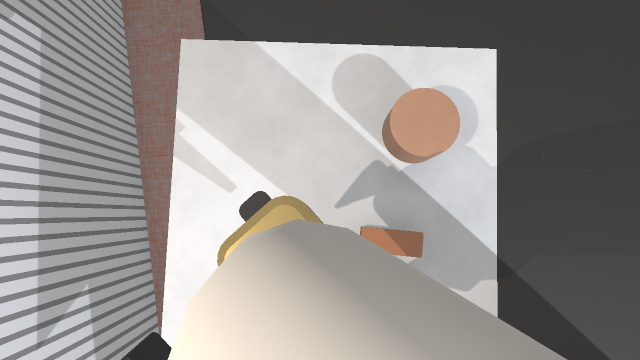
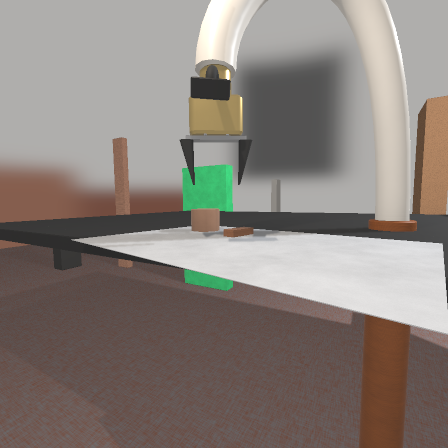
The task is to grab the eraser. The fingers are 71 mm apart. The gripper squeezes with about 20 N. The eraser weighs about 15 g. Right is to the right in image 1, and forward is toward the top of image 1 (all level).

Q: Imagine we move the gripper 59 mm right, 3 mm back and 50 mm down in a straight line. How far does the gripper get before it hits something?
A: All the way
